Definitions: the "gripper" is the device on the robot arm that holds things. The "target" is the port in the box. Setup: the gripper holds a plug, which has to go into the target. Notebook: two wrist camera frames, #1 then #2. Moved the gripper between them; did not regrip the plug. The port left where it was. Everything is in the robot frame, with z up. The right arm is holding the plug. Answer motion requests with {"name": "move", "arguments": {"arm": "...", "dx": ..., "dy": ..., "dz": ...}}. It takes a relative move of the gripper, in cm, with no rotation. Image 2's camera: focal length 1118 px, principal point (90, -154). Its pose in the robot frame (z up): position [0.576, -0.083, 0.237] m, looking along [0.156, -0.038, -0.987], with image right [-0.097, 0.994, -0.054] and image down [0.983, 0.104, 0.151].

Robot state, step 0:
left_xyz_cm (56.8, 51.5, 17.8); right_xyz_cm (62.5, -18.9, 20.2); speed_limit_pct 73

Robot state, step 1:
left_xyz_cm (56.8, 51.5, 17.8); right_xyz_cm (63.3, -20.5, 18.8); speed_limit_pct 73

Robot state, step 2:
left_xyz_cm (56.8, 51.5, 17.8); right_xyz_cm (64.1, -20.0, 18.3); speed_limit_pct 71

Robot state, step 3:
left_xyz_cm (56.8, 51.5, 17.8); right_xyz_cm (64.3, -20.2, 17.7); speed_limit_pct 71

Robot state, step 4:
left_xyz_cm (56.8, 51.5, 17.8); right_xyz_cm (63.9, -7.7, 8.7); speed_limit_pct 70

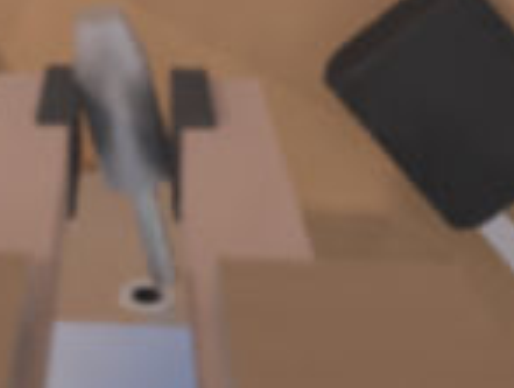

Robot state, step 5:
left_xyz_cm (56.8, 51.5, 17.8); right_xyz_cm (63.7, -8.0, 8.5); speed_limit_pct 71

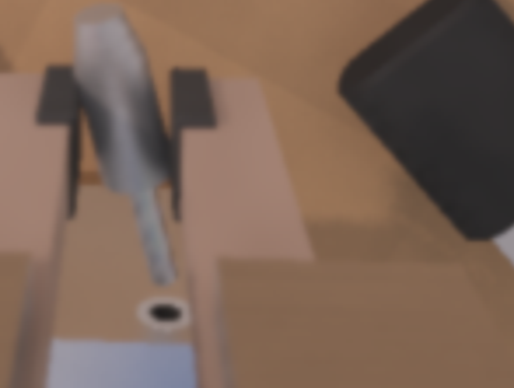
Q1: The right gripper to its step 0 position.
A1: {"name": "move", "arguments": {"arm": "right", "dx": -1.2, "dy": -10.9, "dz": 11.7}}
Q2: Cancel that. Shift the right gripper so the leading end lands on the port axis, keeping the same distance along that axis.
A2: {"name": "move", "arguments": {"arm": "right", "dx": 0.0, "dy": 0.0, "dz": 0.3}}
